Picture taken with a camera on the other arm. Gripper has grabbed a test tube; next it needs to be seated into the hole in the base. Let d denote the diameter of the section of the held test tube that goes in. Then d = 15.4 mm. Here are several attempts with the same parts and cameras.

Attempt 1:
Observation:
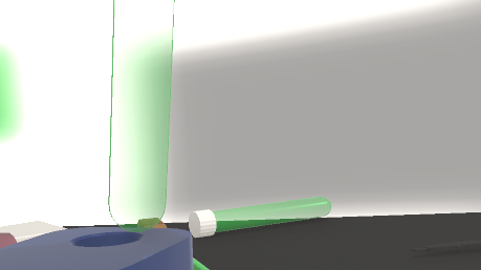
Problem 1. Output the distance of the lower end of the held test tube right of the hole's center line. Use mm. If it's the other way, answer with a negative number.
8.1
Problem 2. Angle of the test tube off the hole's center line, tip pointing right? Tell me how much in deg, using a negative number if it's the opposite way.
-6
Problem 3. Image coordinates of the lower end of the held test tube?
[135, 231]
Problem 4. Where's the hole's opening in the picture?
[106, 238]

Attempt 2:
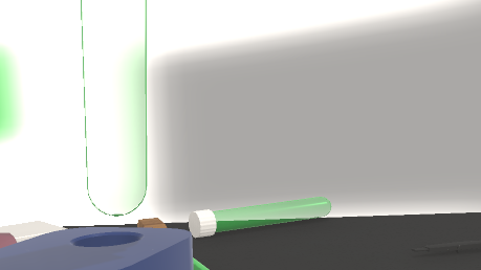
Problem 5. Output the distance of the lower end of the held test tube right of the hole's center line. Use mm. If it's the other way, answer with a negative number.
3.4
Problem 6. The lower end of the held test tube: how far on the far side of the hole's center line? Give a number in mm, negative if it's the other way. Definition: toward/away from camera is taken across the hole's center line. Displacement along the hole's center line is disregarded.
-4.8
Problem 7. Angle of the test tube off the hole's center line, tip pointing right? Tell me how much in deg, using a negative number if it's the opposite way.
-3
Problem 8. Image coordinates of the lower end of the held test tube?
[117, 215]
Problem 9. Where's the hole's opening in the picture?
[106, 238]
